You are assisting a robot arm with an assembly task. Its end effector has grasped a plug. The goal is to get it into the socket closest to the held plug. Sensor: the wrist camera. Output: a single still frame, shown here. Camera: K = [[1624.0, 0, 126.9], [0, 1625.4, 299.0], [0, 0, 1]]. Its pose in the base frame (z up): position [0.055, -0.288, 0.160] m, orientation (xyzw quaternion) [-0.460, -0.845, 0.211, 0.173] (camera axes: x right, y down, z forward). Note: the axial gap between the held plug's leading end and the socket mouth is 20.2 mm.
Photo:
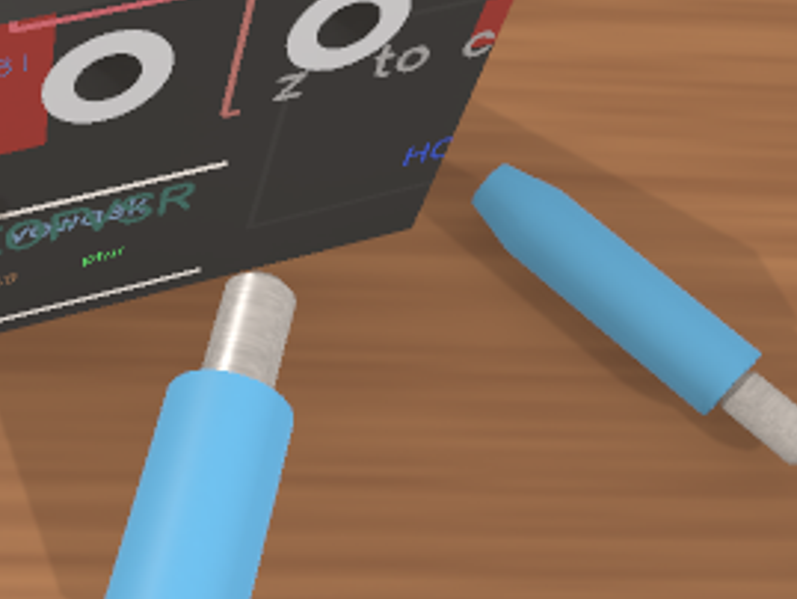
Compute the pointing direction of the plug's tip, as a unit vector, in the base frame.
[-0.96, -0.27, -0.03]
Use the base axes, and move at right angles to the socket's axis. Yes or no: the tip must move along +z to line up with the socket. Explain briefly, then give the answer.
Move right ≈ -4.4 mm, along [-0.73, 0.59, 0.35]
Move farther from the camera ≈ -4.7 mm, along [-0.27, 0.22, -0.94]
z: -4.4 × 0.35 + -4.7 × -0.94 = 2.9 mm
Answer: yes
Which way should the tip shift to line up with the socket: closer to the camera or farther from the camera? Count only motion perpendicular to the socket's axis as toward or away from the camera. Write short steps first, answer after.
Tip at (262, 287), socket at (108, 77)
Gap along the axis ≈ 20.2 mm
Pushed straight in, it lands at (171, 85)
Its miss has a component of 33.1 px farther from the camera
Scale that way ≈ 7.01 px/mm
Offset = 33.1 / 7.01 = 4.7 mm
Answer: closer
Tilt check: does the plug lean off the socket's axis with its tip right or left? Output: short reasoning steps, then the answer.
Tip at (262, 287)
20 mm back along its center line: (200, 514)
If it were straight, that would be at (367, 518)
The difference has a component of 149.7 px left
At about 14.23 px/mm, that's 149.7 / 14.23 = 10.5 mm
Its back end leans asin(10.5 / 20) = 32° that way, so its tip points right
Answer: right
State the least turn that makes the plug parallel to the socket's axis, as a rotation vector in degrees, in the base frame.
[-1, 1, 35]
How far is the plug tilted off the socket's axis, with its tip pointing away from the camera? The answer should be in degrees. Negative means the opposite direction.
15
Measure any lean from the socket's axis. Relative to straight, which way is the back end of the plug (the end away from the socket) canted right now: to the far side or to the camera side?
Camera side
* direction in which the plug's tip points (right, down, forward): [0.26, -0.80, 0.55]
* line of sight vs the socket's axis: 55 degrees
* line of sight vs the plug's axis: 55 degrees
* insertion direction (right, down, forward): [-0.33, -0.82, 0.46]
